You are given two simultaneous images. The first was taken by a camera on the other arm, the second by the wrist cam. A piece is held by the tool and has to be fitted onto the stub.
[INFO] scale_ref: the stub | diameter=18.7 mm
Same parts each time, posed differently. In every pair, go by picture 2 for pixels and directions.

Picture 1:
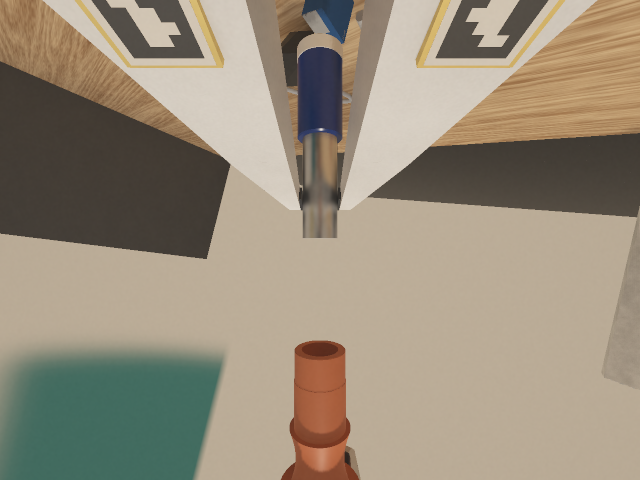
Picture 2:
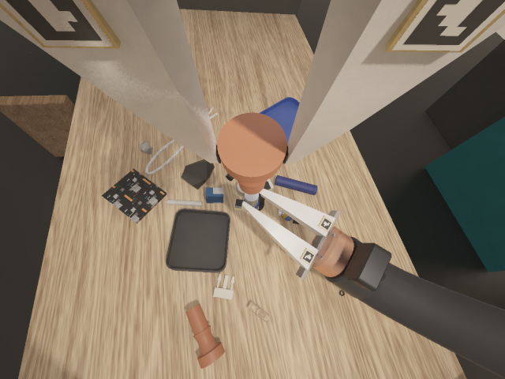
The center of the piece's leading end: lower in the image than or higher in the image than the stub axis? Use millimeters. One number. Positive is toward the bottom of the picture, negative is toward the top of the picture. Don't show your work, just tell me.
0

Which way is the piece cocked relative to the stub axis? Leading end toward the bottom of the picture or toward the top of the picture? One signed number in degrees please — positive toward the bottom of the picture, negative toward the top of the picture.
0

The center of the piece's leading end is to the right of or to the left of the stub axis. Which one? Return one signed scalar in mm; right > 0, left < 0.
0

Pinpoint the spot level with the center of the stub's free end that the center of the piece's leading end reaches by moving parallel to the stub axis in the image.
[251, 194]

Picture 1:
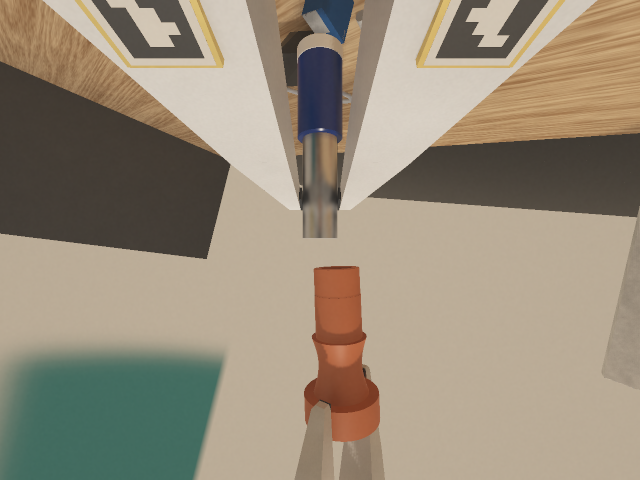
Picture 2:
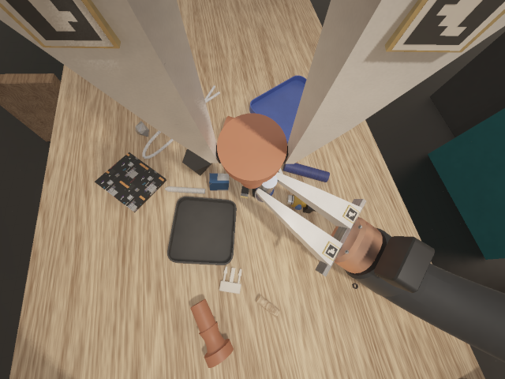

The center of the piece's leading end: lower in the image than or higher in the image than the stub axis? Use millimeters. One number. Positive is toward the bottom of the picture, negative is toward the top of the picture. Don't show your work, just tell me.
-1

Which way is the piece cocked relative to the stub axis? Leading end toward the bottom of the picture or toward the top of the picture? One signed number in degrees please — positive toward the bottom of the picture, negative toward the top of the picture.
-2

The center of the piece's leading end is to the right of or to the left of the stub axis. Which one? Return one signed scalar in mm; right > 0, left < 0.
-19

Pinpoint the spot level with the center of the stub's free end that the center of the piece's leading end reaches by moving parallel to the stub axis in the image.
[251, 179]

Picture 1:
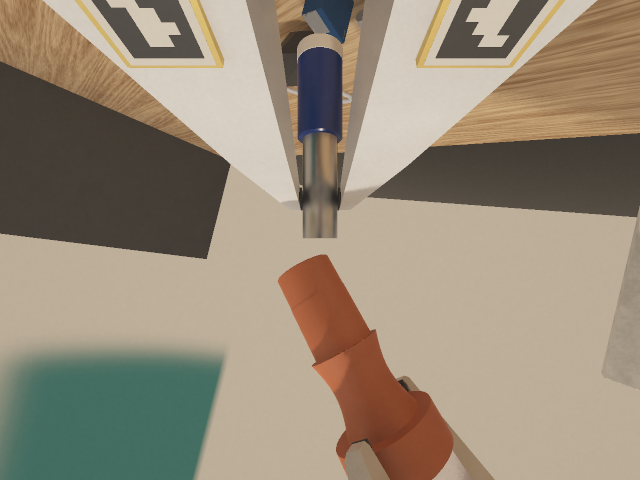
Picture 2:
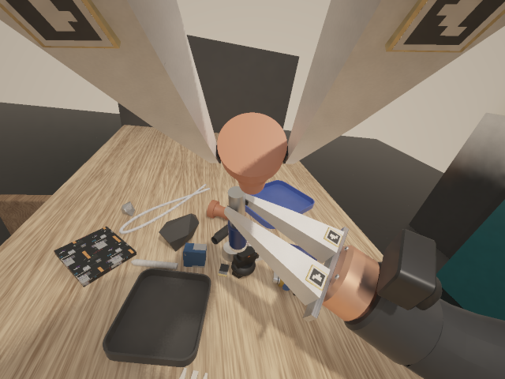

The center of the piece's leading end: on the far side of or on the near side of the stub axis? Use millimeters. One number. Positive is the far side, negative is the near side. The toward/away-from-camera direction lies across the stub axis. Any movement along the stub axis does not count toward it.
0

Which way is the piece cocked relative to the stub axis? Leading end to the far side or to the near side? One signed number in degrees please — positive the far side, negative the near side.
33

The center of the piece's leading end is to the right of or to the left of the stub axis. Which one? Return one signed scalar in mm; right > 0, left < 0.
16

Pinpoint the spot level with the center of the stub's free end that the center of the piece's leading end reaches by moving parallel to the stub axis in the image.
[251, 192]

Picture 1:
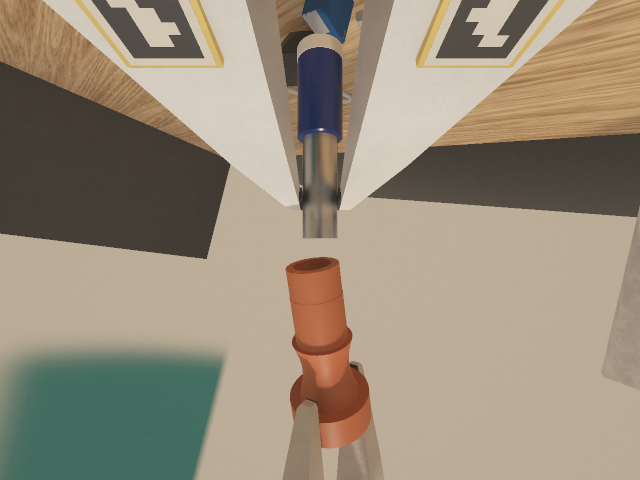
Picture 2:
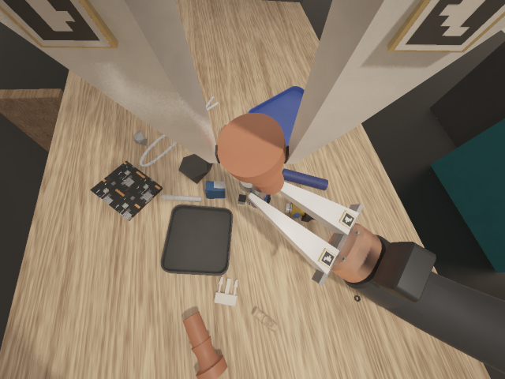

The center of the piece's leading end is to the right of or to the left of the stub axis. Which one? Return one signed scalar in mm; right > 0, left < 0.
9

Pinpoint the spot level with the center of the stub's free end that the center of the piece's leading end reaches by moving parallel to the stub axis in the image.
[269, 185]
